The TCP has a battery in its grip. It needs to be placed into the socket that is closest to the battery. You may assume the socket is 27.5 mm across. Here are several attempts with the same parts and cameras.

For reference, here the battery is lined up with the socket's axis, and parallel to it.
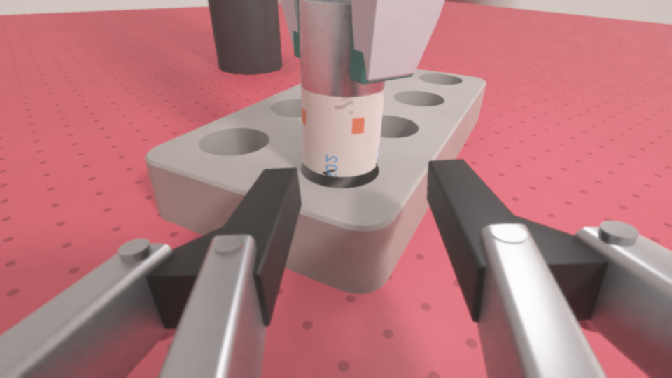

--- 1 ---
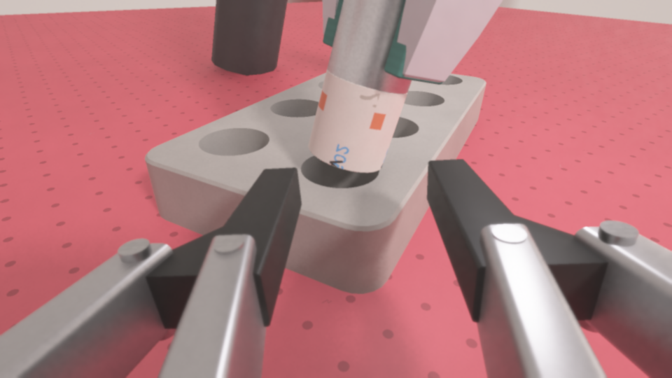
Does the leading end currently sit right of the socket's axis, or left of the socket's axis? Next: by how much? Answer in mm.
1.7 mm right
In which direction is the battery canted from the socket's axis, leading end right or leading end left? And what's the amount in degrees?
13.3° left
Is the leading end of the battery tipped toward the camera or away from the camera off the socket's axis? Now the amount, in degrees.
4.5° toward
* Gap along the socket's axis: 5.8 mm

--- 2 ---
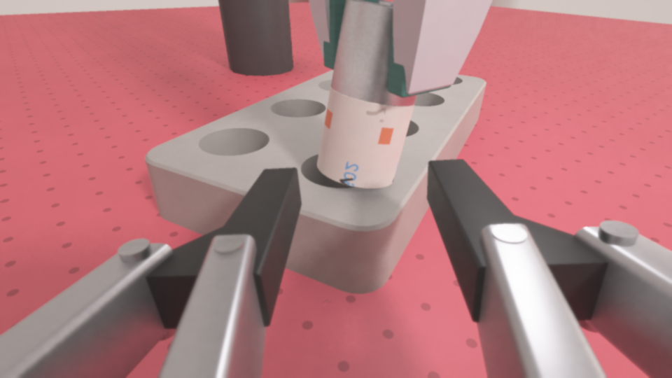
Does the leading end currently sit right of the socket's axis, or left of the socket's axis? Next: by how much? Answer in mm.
5.2 mm right
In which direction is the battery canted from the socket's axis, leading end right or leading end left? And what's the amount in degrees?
8.9° left
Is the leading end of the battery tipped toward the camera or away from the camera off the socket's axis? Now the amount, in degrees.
5.9° toward
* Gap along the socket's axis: 2.3 mm

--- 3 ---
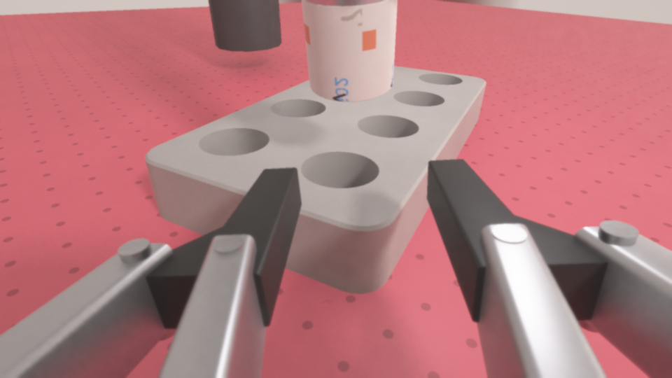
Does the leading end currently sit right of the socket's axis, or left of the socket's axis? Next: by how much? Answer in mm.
2.6 mm right
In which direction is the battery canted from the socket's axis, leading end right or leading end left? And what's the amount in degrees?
3.7° right
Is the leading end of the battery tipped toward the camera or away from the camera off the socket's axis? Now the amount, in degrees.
9.6° away
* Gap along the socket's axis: 29.4 mm

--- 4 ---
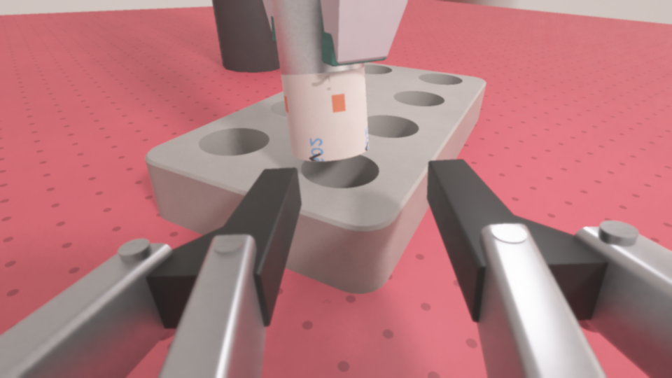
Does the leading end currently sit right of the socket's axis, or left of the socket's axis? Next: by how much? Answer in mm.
3.5 mm left
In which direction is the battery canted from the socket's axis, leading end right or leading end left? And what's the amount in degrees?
6.3° right
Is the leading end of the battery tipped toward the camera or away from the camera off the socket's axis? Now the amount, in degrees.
9.8° toward
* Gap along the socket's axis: 7.6 mm
